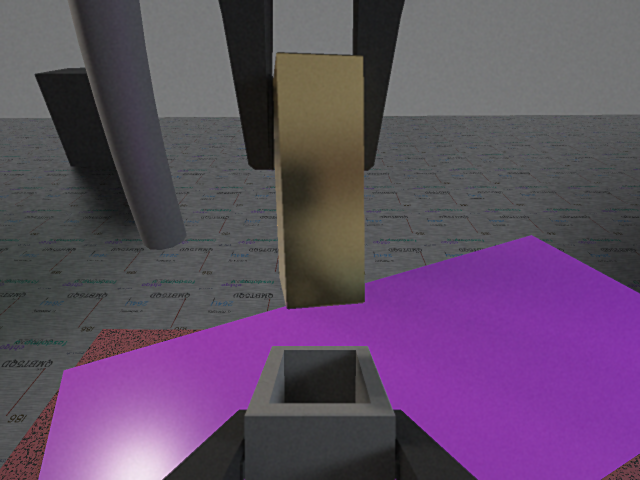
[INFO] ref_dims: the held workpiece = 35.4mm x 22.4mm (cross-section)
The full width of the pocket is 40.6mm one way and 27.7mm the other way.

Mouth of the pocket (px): (319, 372)
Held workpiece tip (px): (316, 289)
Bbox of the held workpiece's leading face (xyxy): [280, 275, 362, 309]
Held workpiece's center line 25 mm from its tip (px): (314, 213)
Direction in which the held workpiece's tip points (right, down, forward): [0.03, 0.99, 0.14]
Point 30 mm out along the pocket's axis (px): (319, 281)
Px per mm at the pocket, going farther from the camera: 1.3
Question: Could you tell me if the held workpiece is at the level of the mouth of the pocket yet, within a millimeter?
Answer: No
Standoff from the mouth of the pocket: 26.9 mm
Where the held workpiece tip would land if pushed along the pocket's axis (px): (316, 369)
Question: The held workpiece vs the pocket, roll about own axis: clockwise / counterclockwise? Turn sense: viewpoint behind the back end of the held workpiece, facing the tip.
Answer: Counterclockwise
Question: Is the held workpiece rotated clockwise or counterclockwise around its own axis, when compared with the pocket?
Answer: Counterclockwise
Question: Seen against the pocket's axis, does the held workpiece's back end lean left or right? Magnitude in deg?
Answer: 1.5° left
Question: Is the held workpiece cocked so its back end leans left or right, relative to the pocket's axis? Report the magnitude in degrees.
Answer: 1.5° left
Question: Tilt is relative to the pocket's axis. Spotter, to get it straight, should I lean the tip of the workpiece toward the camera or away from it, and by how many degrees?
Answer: Toward the camera, 5.9°
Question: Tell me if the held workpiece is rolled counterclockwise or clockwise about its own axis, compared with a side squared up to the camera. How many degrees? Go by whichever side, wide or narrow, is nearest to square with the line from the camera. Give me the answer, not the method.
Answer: 8.6° counterclockwise
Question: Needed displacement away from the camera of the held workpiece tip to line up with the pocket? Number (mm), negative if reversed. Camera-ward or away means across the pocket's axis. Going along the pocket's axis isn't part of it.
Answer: -2.0
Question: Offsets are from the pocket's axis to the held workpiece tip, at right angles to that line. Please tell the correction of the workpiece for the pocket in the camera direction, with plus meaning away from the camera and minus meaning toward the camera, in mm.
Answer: -2.0 mm
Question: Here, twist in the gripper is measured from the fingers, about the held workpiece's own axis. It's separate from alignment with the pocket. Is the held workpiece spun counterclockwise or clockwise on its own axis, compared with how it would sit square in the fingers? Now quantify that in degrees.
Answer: 9.7° counterclockwise
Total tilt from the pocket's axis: 6.1°
